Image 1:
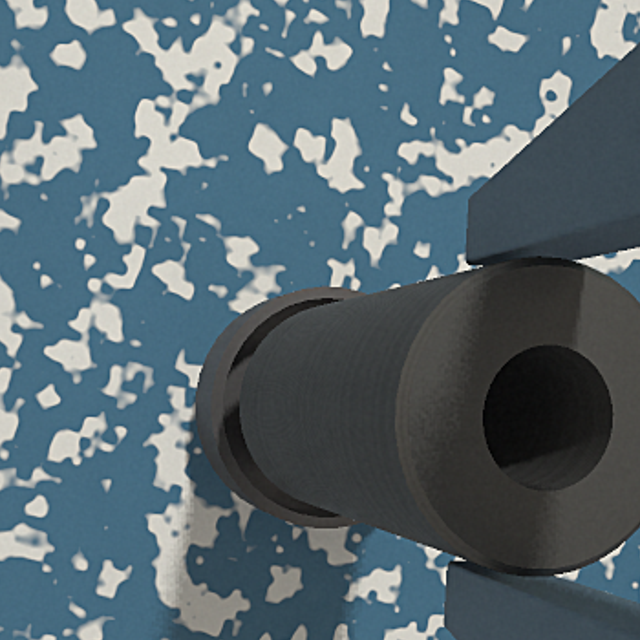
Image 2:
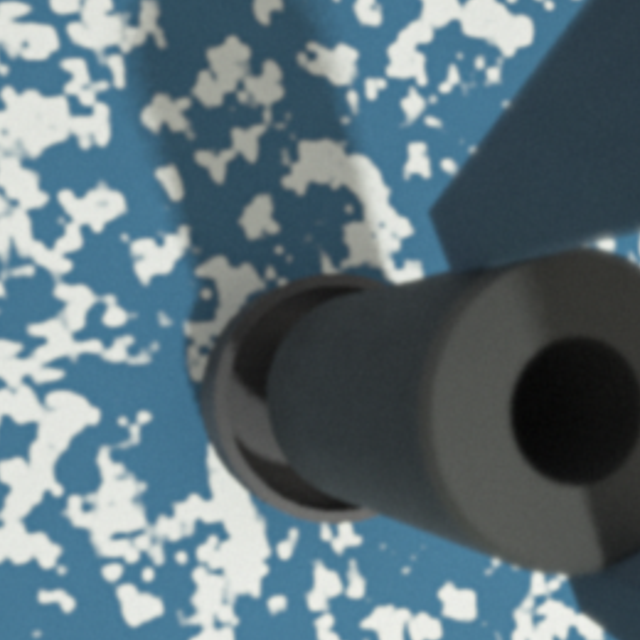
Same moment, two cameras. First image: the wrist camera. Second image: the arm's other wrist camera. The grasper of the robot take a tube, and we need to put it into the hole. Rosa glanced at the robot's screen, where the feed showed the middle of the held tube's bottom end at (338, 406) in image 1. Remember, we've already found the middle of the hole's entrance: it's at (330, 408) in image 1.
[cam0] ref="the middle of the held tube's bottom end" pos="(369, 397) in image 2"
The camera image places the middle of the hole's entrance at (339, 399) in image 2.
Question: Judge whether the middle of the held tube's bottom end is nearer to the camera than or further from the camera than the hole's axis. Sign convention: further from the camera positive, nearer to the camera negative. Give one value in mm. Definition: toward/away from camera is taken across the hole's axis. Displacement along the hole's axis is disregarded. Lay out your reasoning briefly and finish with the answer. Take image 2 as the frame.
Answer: Image 2: leading end at (369, 397), hole at (339, 399)
Image 1: leading end at (338, 406), hole at (330, 408)
Let g be the gap along the axis, d the offset away from image 2's camera, and s the offset downward in image 2
s ≈ -0.6 mm
In image 2 it looks 5.2 mm out along the axis: 0.28 g + 0.96 d = 5.2
In image 1 it looks 1.5 mm out along the axis: 0.31 g - 0.86 d + 0.41 s = 1.5
Solving: g = 11.4 mm, d = 2.1 mm
So: 2.1
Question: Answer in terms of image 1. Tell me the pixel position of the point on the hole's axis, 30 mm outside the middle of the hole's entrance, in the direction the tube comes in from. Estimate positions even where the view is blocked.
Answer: (385, 412)
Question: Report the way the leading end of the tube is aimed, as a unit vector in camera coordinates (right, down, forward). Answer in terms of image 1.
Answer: [-0.31, -0.05, 0.95]
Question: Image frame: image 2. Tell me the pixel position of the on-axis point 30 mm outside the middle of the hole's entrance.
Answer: (391, 402)
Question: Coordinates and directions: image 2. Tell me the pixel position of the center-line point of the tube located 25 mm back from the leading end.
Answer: (418, 401)
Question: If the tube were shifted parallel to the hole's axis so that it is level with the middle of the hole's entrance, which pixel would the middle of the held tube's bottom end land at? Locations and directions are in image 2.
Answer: (350, 396)
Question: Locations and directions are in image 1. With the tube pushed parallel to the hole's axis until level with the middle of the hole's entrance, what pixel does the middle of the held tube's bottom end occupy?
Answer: (319, 405)
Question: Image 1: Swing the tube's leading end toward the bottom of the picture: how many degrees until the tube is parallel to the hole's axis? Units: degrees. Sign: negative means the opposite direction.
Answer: 0
